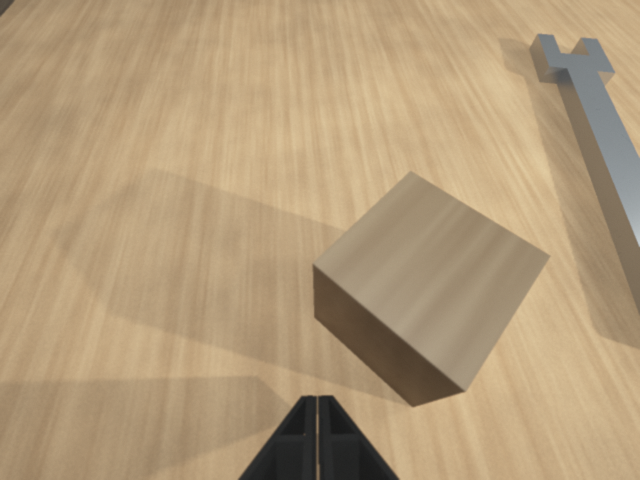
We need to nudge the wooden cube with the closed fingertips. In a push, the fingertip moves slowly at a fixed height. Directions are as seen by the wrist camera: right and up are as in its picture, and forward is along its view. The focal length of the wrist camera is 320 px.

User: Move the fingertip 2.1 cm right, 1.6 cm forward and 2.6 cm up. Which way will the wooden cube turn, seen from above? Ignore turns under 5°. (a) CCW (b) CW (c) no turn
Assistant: b

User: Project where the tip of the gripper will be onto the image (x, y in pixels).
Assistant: (377, 311)

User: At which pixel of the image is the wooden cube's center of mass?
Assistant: (411, 292)

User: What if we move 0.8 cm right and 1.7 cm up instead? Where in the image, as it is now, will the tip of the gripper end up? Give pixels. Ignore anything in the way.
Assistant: (344, 352)
